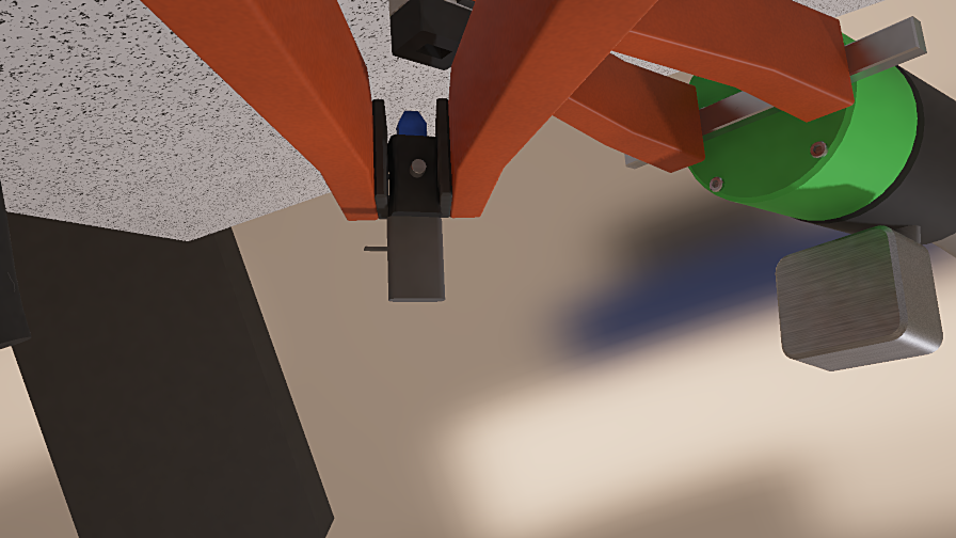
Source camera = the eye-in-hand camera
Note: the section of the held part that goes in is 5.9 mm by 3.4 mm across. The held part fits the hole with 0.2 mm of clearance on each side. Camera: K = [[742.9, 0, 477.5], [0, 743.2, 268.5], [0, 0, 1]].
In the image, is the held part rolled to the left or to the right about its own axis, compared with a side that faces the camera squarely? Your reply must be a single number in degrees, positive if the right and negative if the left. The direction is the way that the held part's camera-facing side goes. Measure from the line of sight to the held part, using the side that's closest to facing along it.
11

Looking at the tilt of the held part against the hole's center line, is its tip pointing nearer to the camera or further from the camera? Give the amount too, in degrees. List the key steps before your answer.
If it were straight, the held part would be seen about 66° from end-on
It's seen about 65° from end-on
Its rear end leans 66 - 65 = 1° nearer to the camera, so its tip points further from the camera
Final answer: 1° further

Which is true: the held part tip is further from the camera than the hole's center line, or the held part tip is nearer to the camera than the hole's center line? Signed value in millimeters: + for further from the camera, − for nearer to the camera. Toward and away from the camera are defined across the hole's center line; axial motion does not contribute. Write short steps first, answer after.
Tip at (410, 112), hole at (434, 51)
Gap along the axis ≈ 9.3 mm
Pushed straight in, it lands at (408, 71)
Its miss has a component of 18.6 px further from the camera
Scale that way ≈ 2.32 px/mm
Offset = 18.6 / 2.32 = 8.0 mm
Final answer: 8.0

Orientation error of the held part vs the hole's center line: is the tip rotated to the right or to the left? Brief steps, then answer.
Tip at (410, 112)
30 mm back along its center line: (415, 250)
If it were straight, that would be at (420, 251)
The difference has a component of 4.6 px to the left
At about 4.98 px/mm, that's 4.6 / 4.98 = 0.9 mm
Its rear end leans asin(0.9 / 30) = 2° that way, so its tip points to the right
Final answer: Right

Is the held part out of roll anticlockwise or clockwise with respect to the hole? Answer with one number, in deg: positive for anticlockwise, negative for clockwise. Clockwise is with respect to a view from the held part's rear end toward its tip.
24

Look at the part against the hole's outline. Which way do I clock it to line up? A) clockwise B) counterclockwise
A

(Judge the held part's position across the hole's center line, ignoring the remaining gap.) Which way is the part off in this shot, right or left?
It's off to the left.

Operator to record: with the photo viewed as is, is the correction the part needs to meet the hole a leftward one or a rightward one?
Rightward

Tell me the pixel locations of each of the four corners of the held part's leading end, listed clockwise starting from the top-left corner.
(404, 110), (418, 111), (417, 114), (403, 113)

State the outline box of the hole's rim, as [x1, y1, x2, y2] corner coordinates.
[415, 43, 452, 59]

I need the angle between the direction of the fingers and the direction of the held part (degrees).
90

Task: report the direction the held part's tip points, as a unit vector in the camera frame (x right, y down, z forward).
[-0.05, -0.97, 0.23]

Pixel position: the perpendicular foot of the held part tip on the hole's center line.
(437, 94)
